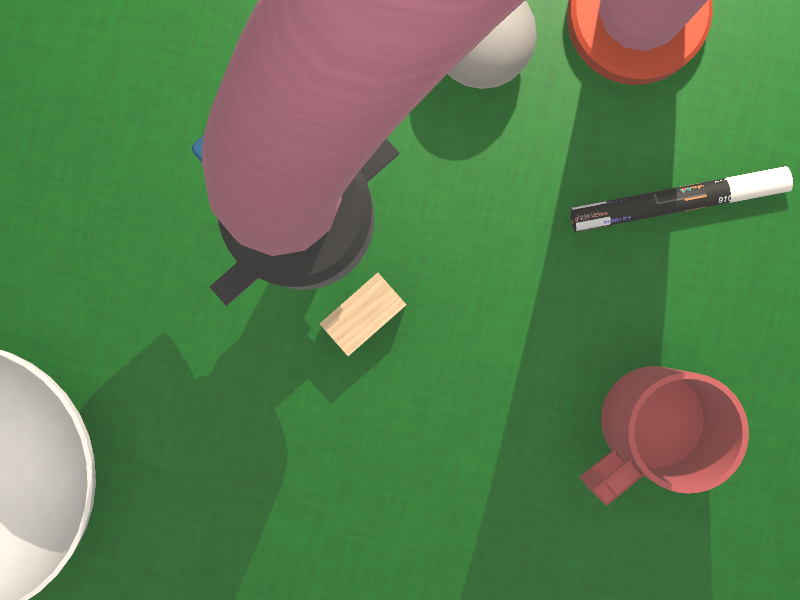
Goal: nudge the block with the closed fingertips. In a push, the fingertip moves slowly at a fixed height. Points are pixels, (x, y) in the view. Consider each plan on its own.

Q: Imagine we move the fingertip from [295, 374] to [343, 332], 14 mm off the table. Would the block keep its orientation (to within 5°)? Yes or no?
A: Yes

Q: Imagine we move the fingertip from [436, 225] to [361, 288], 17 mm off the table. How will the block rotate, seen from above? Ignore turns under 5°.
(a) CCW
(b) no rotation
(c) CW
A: a

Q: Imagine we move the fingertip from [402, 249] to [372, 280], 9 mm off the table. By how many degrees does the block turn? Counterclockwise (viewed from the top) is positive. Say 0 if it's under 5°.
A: 6
